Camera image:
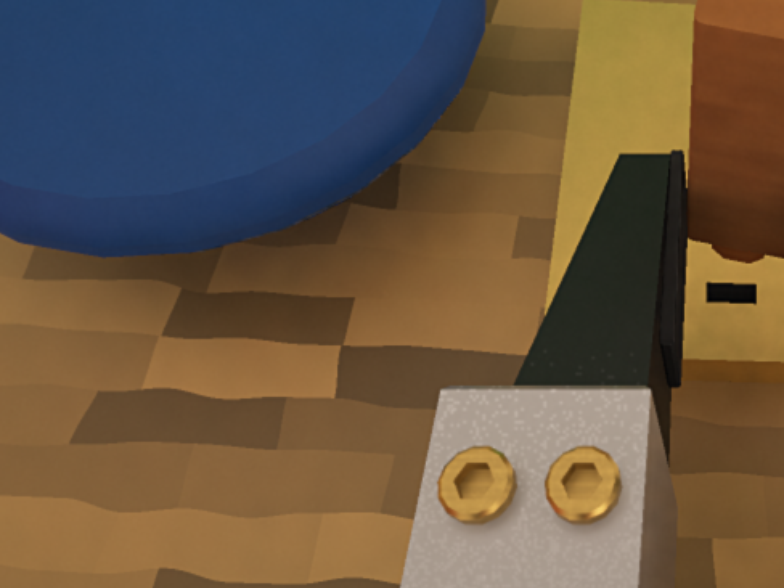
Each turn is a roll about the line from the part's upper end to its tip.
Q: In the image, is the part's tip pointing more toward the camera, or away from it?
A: away
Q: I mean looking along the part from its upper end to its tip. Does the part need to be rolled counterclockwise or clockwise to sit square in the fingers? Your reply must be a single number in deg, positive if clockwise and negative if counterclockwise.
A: -10.2
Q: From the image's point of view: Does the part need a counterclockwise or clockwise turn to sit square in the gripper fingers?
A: counterclockwise
